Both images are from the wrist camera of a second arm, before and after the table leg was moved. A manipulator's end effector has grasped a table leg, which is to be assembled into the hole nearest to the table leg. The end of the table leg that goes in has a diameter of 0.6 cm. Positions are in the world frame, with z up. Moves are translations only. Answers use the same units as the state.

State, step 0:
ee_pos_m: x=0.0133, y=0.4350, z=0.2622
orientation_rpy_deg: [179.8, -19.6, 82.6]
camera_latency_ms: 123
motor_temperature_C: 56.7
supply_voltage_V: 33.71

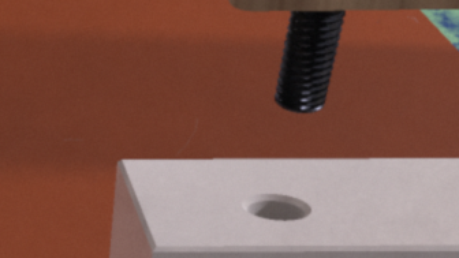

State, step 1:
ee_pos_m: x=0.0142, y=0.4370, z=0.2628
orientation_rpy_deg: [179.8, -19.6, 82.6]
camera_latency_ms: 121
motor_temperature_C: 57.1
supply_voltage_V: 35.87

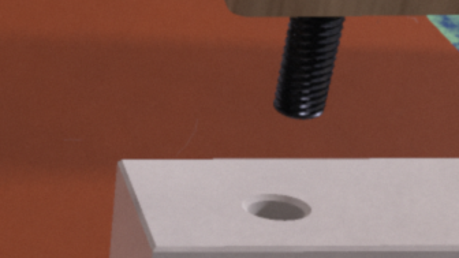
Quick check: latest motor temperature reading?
57.1 C
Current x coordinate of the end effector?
0.0142 m
